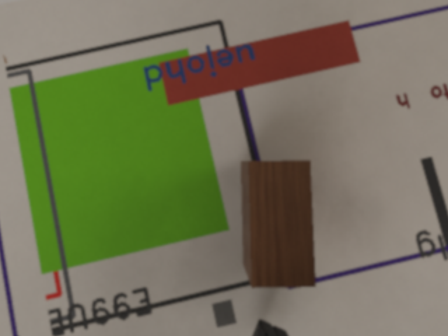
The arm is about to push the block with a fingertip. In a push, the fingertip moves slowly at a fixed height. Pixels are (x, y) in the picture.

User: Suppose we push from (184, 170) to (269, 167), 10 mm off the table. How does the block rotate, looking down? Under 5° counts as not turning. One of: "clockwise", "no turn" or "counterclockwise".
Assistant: clockwise
